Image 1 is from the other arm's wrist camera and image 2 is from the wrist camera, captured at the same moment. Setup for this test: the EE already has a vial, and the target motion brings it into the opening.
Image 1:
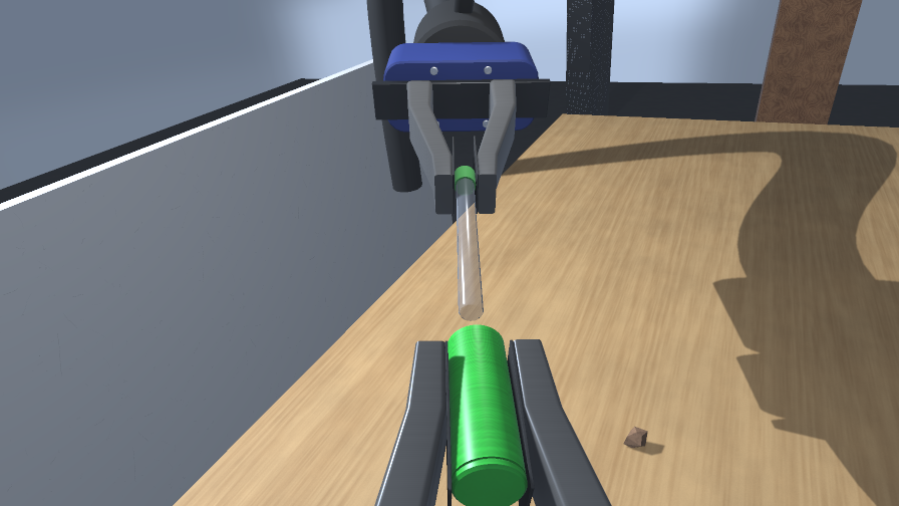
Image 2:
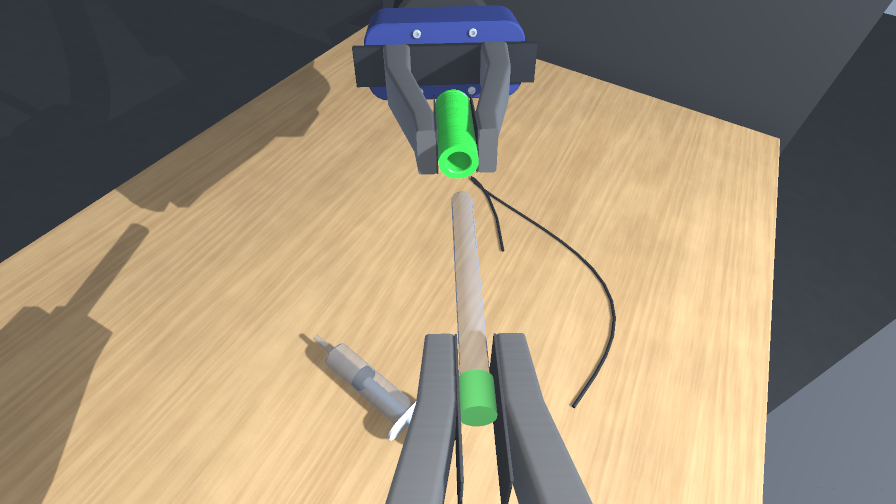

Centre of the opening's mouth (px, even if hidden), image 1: (475, 346)
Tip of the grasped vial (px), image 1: (471, 312)
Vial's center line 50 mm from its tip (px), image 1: (467, 229)
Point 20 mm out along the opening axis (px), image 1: (471, 305)
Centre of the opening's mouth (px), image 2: (458, 162)
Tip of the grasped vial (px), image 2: (461, 199)
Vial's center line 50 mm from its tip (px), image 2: (468, 288)
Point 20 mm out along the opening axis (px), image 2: (461, 193)
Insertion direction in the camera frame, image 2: [-0.05, -0.73, 0.68]
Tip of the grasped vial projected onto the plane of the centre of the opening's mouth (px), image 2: (458, 168)
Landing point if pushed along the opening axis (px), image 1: (475, 354)

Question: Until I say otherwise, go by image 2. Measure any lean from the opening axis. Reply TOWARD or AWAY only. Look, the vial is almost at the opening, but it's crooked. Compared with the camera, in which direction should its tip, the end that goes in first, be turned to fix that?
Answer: TOWARD

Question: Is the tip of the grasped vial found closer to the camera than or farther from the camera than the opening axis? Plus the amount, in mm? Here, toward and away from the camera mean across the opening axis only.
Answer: Farther, 3.2 mm

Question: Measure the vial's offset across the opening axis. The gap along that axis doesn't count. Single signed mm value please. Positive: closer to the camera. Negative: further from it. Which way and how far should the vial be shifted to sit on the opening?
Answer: 3.2

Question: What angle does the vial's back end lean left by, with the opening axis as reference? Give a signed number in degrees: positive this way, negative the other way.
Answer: +1

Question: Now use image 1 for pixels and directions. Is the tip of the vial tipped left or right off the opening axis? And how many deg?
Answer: Left, 2°

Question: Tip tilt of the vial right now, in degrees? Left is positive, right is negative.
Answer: +2°
